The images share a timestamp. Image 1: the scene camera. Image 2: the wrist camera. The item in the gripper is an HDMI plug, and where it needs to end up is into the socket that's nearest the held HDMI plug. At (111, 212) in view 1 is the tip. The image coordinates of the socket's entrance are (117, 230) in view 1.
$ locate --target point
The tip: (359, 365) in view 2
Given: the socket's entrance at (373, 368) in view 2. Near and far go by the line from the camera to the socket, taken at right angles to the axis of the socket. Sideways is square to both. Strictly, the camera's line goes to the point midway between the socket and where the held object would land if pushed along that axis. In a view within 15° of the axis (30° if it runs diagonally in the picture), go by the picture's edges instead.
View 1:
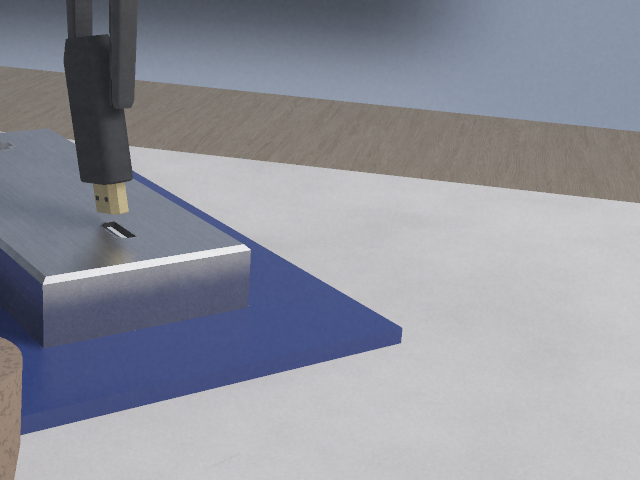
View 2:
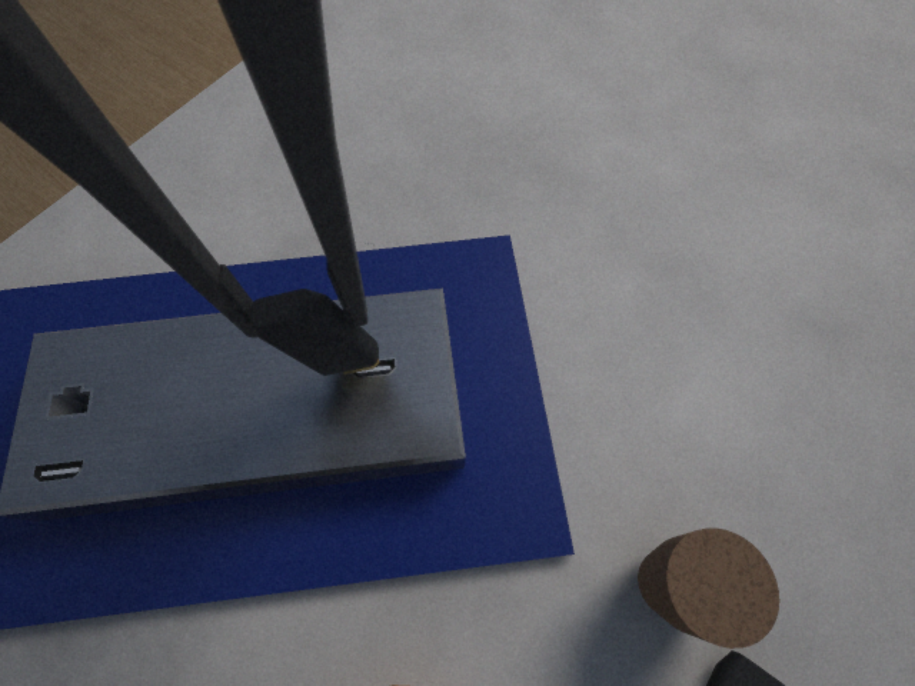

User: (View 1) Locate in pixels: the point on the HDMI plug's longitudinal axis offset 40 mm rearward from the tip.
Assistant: (91, 71)
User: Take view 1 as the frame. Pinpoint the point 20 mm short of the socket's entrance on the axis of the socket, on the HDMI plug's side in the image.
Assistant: (117, 162)
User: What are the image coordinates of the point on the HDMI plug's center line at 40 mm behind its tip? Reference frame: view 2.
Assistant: (299, 321)
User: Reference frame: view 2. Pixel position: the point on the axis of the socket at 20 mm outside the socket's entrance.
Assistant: (363, 344)
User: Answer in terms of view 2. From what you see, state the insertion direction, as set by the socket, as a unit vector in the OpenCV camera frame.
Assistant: [0.01, 0.40, 0.92]
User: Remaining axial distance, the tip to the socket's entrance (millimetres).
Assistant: 4.2 mm
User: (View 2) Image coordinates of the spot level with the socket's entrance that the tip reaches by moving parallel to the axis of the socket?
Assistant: (361, 369)
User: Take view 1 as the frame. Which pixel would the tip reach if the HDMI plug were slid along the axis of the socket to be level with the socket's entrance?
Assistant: (111, 226)
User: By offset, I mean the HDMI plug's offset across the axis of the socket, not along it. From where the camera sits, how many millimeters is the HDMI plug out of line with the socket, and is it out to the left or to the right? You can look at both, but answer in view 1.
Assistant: 1.7 mm, to the left
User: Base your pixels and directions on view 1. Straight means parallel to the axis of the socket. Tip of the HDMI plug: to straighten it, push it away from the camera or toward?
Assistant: Away
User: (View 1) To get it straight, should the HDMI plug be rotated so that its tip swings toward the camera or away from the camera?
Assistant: Away from the camera
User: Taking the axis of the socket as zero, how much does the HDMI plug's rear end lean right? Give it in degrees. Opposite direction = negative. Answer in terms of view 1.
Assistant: -8
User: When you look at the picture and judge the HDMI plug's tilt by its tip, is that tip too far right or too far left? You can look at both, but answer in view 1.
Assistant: The tip is too far right.
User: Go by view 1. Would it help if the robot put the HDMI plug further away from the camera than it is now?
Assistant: No
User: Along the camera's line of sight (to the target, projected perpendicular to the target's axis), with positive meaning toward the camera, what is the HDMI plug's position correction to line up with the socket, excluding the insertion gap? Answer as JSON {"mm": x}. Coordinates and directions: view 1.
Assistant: {"mm": 3.6}
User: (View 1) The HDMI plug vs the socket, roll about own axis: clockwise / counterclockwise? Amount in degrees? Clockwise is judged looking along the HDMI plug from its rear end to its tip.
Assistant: 0 degrees
